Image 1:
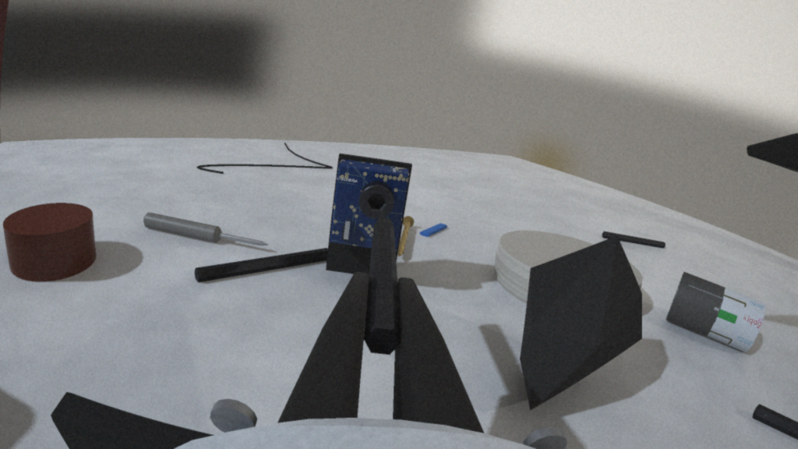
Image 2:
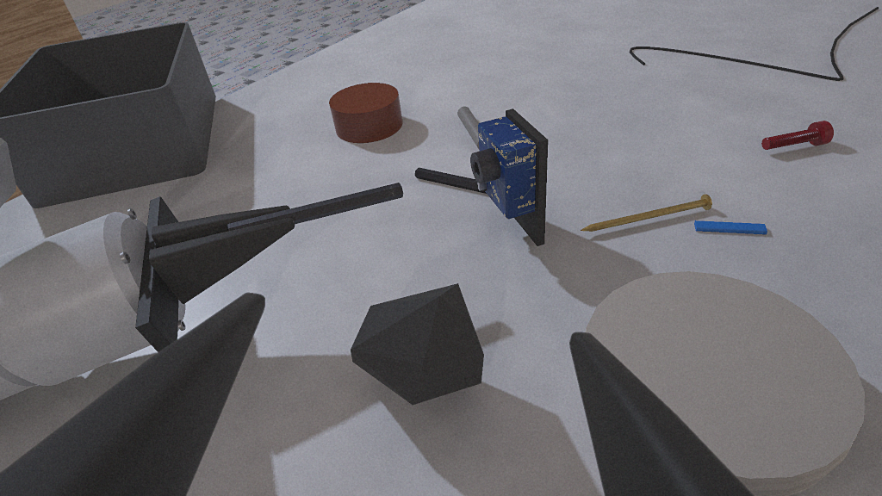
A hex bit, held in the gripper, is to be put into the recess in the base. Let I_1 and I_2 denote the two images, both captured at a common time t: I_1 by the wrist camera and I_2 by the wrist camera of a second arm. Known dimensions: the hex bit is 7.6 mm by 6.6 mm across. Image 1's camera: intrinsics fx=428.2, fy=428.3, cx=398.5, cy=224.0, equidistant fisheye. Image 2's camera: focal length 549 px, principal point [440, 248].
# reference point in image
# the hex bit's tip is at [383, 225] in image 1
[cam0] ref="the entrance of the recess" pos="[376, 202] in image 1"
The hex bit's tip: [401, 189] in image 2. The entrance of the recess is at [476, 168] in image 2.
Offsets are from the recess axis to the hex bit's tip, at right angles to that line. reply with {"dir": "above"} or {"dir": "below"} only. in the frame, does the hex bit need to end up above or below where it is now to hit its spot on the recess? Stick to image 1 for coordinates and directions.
{"dir": "below"}
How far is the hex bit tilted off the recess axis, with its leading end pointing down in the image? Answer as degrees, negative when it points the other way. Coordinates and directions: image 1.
+2
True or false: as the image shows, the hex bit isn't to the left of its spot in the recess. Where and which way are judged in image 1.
True
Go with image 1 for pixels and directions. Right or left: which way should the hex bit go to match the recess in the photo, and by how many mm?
Left, 3.8 mm
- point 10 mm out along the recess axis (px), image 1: [375, 208]
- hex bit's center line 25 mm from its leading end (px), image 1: [383, 247]
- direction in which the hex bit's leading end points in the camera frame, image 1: [-0.03, -0.27, 0.96]
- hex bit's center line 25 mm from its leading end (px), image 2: [351, 202]
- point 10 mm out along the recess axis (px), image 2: [458, 173]
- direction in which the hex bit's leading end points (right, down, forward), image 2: [0.94, -0.26, 0.23]
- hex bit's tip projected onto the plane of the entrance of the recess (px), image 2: [478, 168]
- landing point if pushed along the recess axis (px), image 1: [384, 198]
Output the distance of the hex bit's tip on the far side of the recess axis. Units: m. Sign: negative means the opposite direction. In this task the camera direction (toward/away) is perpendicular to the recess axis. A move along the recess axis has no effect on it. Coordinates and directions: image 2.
-0.0042
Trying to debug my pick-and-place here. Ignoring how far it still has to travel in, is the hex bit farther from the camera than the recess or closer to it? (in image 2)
Closer
